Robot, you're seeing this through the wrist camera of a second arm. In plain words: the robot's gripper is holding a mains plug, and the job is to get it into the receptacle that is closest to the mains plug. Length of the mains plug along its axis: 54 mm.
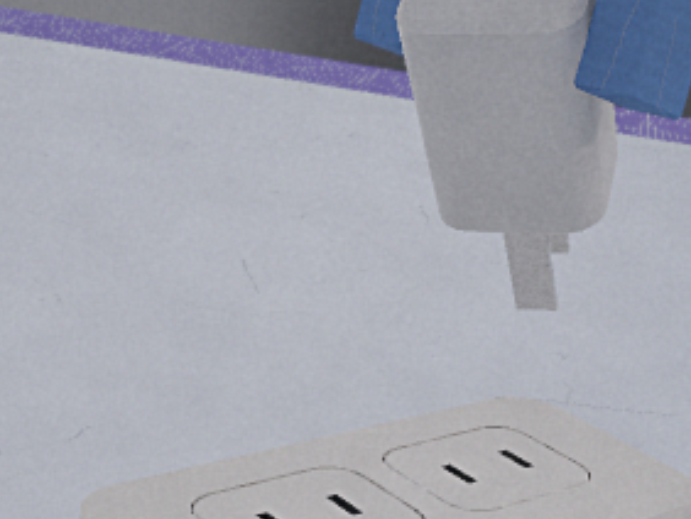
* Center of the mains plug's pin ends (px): (544, 279)
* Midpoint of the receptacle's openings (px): (487, 466)
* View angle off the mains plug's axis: 47°
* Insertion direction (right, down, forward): [-0.14, 0.89, 0.44]
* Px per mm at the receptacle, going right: 6.1
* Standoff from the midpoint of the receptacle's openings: 31.6 mm
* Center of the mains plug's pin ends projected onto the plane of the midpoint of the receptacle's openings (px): (514, 459)
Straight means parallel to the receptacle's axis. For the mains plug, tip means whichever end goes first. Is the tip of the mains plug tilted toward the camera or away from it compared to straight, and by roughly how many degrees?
Away from the camera, 27°
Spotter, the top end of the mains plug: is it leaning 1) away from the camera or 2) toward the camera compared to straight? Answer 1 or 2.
2
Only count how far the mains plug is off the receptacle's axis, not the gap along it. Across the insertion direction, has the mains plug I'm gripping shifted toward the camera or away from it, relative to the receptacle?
It has shifted away from the camera.
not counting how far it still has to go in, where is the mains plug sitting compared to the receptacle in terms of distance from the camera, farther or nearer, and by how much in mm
farther, 4.2 mm
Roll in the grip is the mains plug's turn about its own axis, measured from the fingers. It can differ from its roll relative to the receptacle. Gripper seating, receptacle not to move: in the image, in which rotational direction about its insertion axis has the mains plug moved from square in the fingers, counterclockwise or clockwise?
Counterclockwise
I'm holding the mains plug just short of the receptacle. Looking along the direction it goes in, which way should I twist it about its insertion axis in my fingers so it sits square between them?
Clockwise
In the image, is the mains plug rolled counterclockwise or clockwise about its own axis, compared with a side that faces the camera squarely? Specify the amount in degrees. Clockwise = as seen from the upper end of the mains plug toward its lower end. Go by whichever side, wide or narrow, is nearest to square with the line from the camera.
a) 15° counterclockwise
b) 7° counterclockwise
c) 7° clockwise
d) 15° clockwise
d
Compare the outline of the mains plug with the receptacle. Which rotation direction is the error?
Counterclockwise
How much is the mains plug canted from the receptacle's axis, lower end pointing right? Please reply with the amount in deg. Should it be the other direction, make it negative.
13
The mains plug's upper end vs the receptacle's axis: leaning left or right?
Left
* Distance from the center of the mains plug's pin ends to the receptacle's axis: 5.9 mm
